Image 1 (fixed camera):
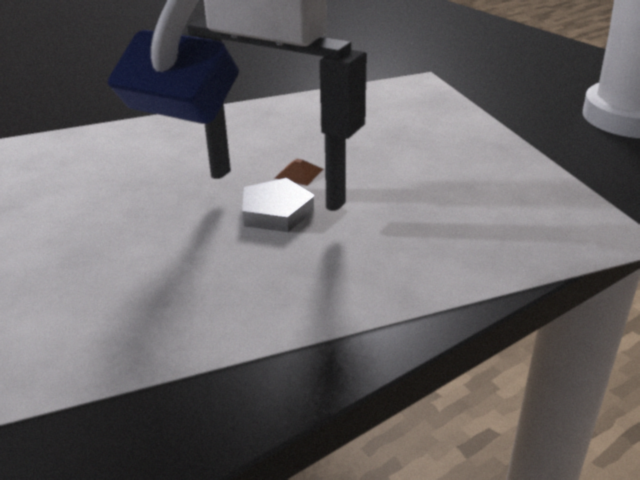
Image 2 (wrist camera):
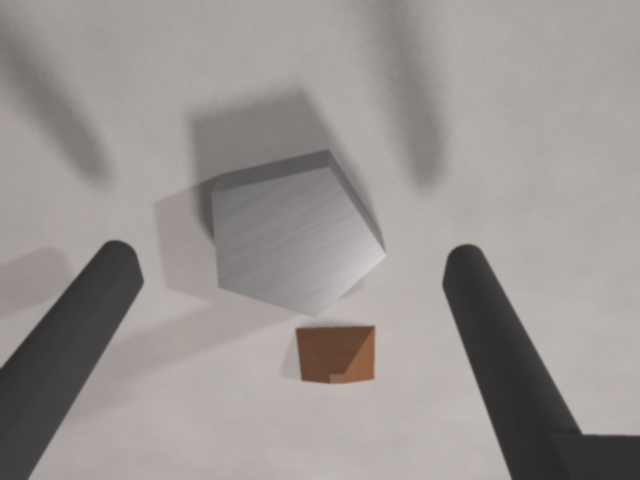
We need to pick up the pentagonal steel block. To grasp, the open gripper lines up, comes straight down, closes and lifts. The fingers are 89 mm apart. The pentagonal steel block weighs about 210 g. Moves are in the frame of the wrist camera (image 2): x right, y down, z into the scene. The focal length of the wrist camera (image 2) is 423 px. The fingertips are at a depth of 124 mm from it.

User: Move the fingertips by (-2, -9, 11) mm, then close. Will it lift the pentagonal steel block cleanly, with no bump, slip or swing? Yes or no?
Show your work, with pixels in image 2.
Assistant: Open fingertips: (148, 235) and (426, 238)
Their height above the table: 5 mm
Way in: clear.
The fingers overlap it by 8 mm from their tips.
Width at the pads: 51 mm
Once gripped, the pads press on it head-on.
Weight: about 210 g
Center of mass: (293, 237), 2 mm horizontally from the middle of where it's gripped
The pads can hold that.
Answer: Yes
